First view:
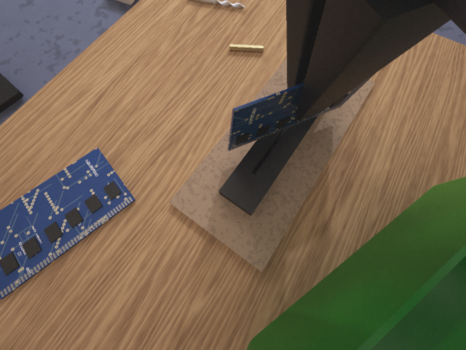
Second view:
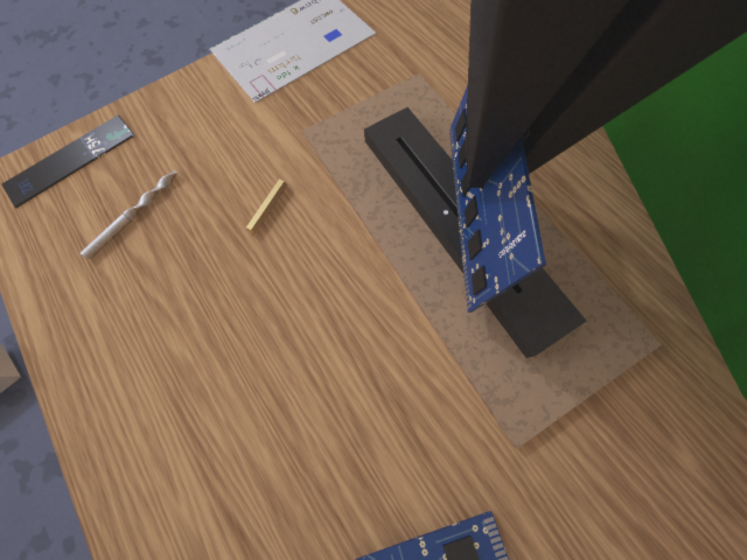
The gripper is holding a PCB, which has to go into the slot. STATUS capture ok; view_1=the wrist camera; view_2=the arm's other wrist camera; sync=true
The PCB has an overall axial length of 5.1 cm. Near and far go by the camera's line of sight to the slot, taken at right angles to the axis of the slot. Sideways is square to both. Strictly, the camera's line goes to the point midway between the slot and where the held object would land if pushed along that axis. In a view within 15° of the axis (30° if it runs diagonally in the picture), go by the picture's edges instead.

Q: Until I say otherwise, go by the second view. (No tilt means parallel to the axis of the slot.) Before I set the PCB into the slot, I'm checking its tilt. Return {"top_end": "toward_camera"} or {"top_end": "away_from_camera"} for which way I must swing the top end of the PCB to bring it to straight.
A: {"top_end": "toward_camera"}

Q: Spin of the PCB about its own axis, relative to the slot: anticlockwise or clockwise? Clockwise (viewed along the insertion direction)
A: clockwise

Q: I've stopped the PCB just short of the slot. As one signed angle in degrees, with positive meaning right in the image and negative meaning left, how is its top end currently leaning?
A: 6°

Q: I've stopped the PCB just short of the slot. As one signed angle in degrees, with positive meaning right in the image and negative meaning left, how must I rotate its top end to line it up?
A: -6°

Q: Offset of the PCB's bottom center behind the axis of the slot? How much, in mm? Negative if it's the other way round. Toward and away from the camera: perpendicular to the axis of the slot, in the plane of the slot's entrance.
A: -2

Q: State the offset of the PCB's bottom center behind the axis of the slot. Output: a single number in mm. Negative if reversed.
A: -2
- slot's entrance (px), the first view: (288, 124)
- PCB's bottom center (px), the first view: (286, 127)
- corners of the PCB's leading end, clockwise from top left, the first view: (230, 147), (336, 106), (337, 108), (231, 150)
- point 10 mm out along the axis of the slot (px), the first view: (292, 116)
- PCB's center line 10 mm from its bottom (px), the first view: (291, 120)
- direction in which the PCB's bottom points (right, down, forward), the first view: [-0.07, 0.22, 0.97]
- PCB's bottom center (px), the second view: (459, 212)
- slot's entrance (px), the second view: (454, 208)
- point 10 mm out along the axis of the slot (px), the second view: (459, 195)
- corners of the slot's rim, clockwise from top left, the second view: (397, 141), (402, 138), (520, 287), (515, 290)
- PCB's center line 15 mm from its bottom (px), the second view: (471, 192)
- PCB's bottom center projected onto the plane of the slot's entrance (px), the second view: (458, 213)
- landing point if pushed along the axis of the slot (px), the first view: (286, 127)

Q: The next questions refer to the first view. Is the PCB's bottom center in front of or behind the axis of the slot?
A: in front

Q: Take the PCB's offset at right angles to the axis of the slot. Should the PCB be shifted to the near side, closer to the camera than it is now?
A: No
